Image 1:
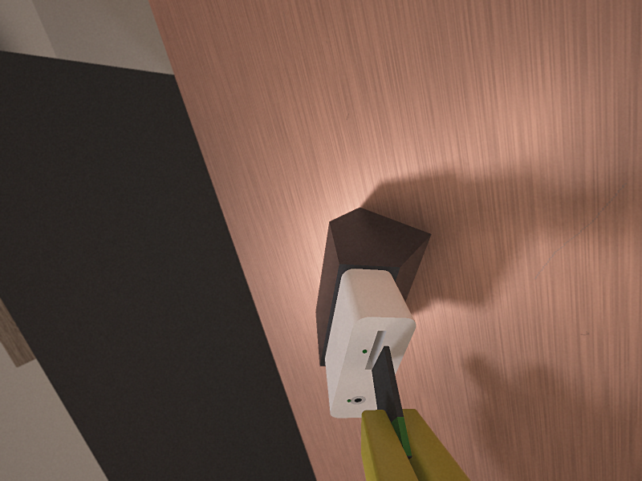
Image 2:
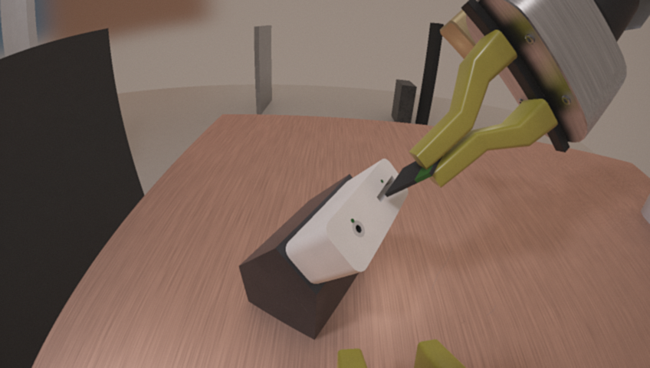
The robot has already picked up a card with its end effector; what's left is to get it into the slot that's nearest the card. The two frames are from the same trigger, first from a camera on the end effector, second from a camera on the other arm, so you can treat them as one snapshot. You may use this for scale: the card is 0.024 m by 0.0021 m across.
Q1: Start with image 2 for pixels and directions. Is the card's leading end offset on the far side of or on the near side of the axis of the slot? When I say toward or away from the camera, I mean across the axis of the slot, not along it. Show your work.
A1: Image 2: leading end at [395, 182], slot at [386, 188]
Image 1: leading end at [379, 358], slot at [375, 351]
Let g be the gap along the axis, d the offset away from image 2's camera, and s the offset downward in image 2
s ≈ -0.7 mm
In image 2 it looks 5.6 mm out along the axis: 0.85 g + 0.52 d = 5.6
In image 1 it looks 3.1 mm out along the axis: 0.83 g - 0.44 d + 0.35 s = 3.1
Solving: g = 5.2 mm, d = 2.2 mm
Answer: far side
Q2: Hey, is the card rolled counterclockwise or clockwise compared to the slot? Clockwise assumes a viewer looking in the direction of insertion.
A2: counterclockwise
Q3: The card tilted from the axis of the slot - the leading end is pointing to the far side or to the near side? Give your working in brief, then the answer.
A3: Leading end at [395, 182]
20 mm back along its center line: [421, 168]
If it were straight, that would be at [424, 165]
The difference has a component of 3.6 px to the near side
At about 0.77 px/mm, that's 3.6 / 0.77 = 4.7 mm
Its back end leans asin(4.7 / 20) = 14° that way, so its leading end points to the far side
Answer: far side
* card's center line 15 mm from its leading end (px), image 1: [386, 401]
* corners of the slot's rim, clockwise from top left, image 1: [377, 330], [386, 330], [372, 369], [364, 369]
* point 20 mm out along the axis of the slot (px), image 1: [389, 399]
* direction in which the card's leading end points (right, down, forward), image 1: [-0.01, -0.69, 0.72]
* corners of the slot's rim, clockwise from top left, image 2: [391, 175], [395, 180], [380, 202], [376, 197]
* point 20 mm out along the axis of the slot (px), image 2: [415, 172]
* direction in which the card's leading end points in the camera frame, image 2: [-0.46, 0.33, 0.82]
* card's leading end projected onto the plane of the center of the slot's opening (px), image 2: [388, 186]
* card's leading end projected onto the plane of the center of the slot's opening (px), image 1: [376, 347]
